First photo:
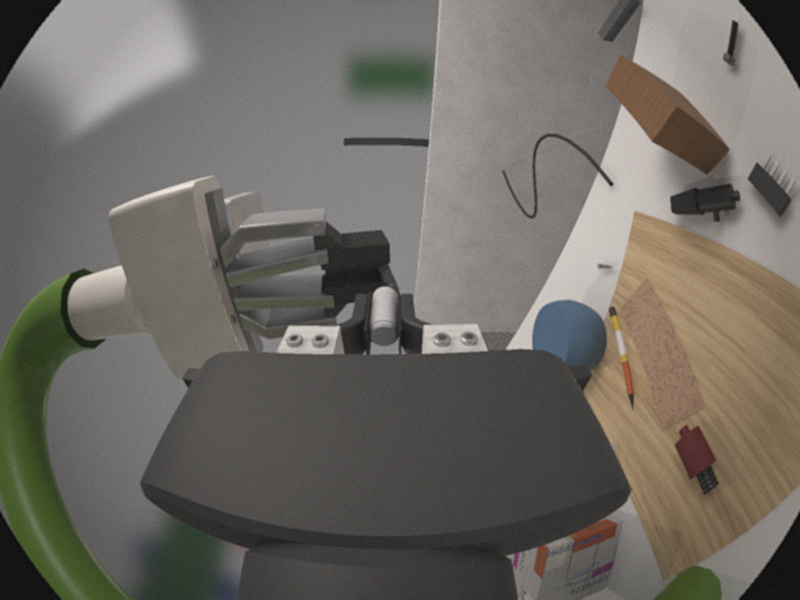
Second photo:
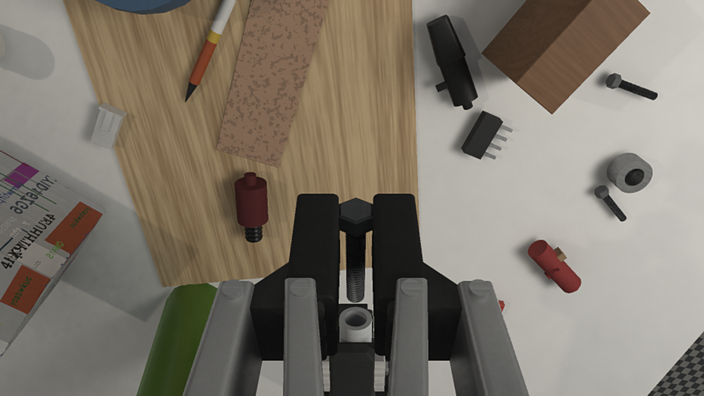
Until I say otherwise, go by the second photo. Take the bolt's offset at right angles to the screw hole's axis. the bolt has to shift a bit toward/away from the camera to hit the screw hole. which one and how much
toward, 3.4 mm

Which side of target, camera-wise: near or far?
Far.

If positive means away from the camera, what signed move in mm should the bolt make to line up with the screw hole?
-3.4 mm

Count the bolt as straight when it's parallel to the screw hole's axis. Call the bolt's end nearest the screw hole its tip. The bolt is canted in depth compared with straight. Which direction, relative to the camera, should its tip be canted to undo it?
Toward the camera
